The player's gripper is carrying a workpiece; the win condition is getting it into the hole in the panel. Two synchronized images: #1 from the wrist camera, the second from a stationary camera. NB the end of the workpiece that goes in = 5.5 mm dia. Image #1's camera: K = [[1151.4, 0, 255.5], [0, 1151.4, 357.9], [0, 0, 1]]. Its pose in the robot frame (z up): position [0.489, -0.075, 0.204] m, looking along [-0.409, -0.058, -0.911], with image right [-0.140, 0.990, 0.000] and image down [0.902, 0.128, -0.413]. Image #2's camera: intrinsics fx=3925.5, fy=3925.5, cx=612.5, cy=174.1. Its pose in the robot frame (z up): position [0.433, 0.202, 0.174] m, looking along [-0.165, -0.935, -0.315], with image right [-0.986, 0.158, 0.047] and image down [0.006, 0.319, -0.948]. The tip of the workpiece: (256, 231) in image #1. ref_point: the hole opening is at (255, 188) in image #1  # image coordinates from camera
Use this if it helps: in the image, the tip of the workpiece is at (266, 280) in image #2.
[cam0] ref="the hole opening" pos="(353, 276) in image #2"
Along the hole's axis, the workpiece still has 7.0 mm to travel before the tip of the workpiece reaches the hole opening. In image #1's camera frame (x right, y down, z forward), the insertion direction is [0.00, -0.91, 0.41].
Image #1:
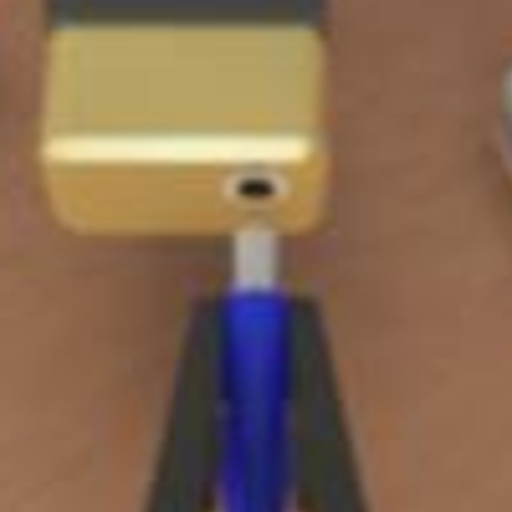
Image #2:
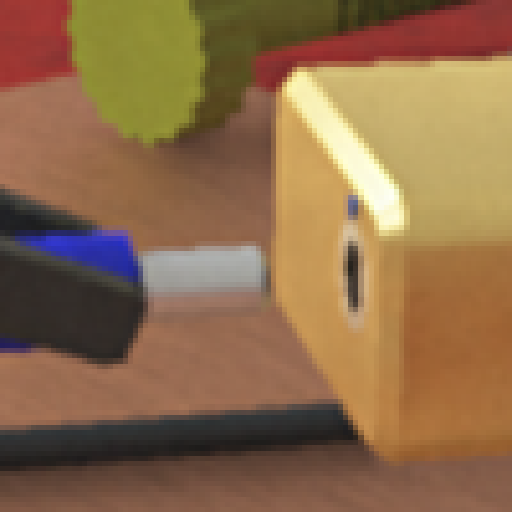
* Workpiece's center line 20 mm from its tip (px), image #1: (255, 365)
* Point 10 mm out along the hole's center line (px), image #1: (255, 251)
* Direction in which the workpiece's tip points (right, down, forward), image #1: [0.00, -0.91, 0.41]
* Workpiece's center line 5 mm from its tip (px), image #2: (204, 284)
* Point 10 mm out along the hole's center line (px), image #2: (228, 283)
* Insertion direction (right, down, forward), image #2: [0.95, -0.05, 0.29]
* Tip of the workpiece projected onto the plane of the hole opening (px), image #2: (353, 275)
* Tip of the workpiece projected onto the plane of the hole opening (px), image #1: (256, 188)
